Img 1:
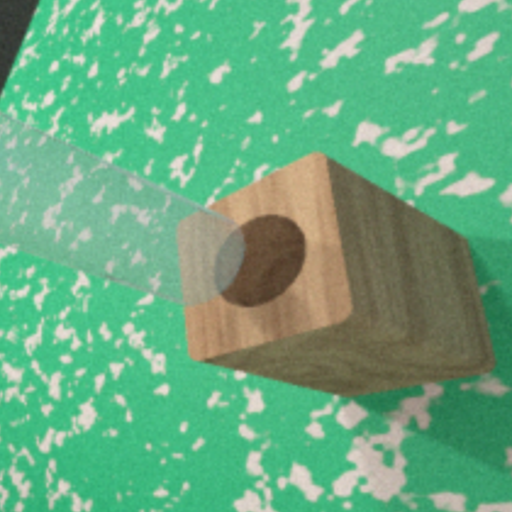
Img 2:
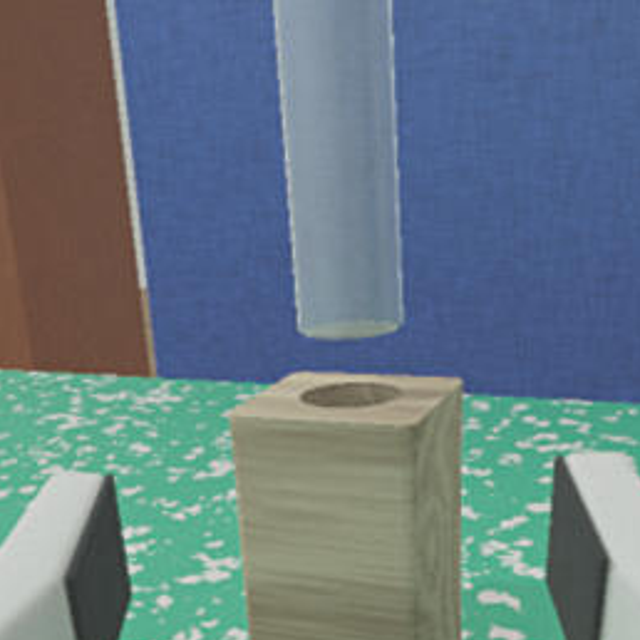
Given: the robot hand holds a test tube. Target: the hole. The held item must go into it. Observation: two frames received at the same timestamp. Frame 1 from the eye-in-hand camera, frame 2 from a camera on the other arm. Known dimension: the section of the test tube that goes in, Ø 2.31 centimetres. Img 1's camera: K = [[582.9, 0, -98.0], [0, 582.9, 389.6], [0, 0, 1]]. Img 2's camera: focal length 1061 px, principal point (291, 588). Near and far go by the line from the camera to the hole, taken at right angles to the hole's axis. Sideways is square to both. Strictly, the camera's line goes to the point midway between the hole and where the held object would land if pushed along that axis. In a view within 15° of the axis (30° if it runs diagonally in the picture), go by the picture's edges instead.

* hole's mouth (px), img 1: (256, 261)
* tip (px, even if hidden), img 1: (202, 261)
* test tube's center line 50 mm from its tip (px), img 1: (51, 201)
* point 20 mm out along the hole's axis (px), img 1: (207, 241)
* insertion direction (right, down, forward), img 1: [0.88, 0.14, 0.46]
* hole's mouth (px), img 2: (350, 394)
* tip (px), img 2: (350, 329)
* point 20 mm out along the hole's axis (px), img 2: (347, 307)
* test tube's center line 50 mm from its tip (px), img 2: (336, 80)
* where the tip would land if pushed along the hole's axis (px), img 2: (353, 400)
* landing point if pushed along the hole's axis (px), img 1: (240, 276)
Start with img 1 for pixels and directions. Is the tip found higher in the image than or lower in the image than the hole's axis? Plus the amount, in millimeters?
lower, 4.7 mm
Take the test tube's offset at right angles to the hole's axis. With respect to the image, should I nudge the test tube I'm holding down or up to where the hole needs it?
up
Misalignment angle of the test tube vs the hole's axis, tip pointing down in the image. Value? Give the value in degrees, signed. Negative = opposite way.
1
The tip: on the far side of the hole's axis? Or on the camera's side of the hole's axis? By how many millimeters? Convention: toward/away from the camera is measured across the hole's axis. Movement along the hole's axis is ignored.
far side, 1.8 mm
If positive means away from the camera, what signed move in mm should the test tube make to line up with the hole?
-1.8 mm
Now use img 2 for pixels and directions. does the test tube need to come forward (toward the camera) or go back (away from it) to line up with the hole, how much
back, 5.0 mm
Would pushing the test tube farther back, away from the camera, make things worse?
No
